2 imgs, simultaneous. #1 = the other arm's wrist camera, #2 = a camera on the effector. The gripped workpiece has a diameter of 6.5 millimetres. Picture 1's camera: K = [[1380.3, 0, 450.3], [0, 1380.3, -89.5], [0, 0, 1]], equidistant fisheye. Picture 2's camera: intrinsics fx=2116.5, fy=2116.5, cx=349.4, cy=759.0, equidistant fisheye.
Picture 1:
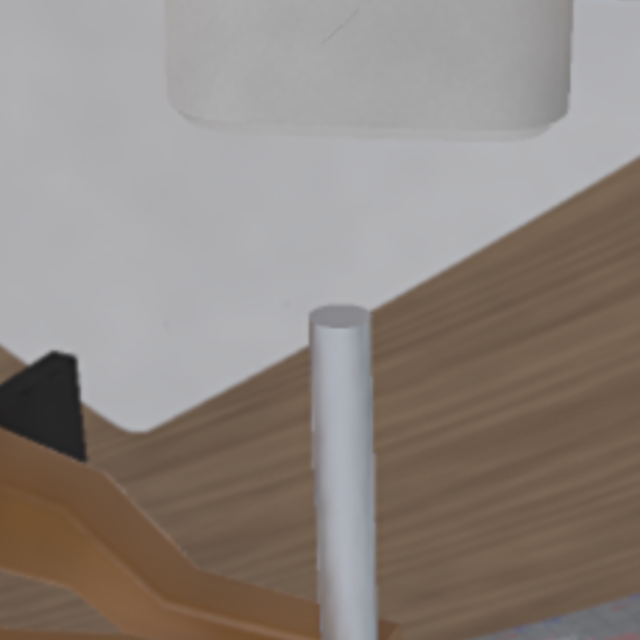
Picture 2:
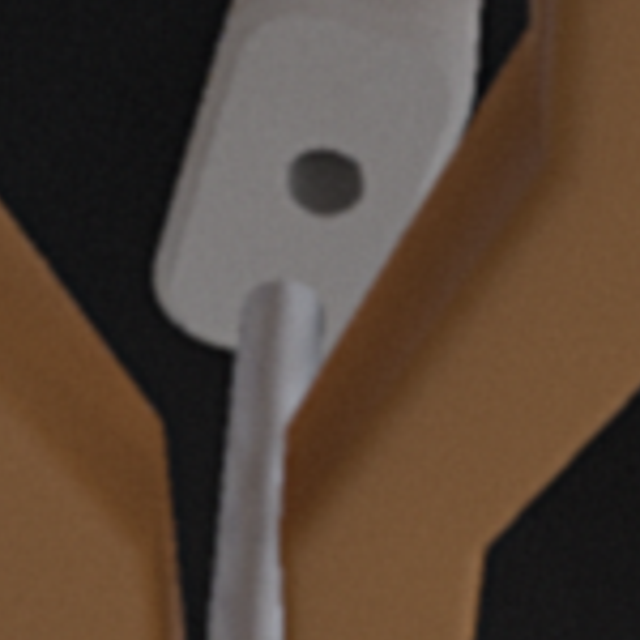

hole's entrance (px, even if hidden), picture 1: [349, 109]
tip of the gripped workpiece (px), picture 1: [339, 315]
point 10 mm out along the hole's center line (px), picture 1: [349, 204]
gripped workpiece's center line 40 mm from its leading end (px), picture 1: [348, 625]
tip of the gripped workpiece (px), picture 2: [282, 313]
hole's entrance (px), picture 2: [324, 183]
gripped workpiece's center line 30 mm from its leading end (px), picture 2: [263, 571]
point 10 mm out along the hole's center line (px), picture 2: [313, 242]
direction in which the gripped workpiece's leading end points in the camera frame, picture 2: [0.02, -0.74, 0.67]
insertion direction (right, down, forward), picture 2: [0.08, -0.71, 0.70]
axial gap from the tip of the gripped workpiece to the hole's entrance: 23.4 mm
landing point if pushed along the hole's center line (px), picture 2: [310, 168]
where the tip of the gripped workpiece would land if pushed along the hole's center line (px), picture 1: [339, 104]
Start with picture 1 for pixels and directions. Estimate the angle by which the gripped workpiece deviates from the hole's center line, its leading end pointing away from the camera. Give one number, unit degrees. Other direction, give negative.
+4
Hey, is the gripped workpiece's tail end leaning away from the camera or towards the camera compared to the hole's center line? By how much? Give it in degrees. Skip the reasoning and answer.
towards, 4°
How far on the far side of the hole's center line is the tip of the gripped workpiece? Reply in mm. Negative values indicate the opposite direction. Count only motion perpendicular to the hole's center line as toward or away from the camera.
+1.6
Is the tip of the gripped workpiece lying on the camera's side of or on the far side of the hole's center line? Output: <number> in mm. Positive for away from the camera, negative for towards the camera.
+1.6
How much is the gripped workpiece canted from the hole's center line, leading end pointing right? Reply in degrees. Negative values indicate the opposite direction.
-1
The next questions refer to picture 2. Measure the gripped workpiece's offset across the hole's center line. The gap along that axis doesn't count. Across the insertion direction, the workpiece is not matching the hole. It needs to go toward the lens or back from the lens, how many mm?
Back from the lens, 1.3 mm.
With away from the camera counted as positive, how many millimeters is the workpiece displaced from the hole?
-1.3 mm
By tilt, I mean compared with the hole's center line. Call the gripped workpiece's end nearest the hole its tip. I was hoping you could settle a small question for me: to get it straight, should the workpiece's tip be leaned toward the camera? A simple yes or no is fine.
No
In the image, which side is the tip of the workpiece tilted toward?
Left
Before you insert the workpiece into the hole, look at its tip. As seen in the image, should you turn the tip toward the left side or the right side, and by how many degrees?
The right side, 4 degrees
